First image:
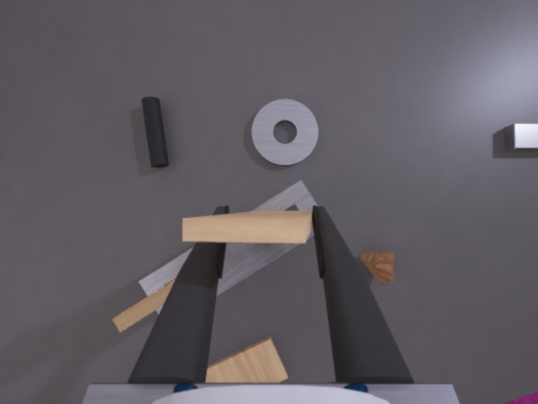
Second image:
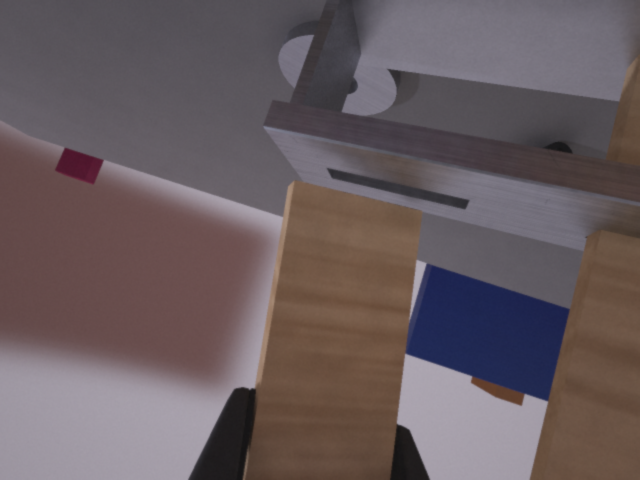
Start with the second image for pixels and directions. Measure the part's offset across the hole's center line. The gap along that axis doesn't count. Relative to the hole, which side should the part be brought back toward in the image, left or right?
Right
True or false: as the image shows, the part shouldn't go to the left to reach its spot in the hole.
True
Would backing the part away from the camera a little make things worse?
Yes
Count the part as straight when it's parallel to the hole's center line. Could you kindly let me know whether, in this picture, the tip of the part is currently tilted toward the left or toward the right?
The tip is tilted toward the left.
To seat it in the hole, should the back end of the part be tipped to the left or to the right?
left
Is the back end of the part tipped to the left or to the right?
right
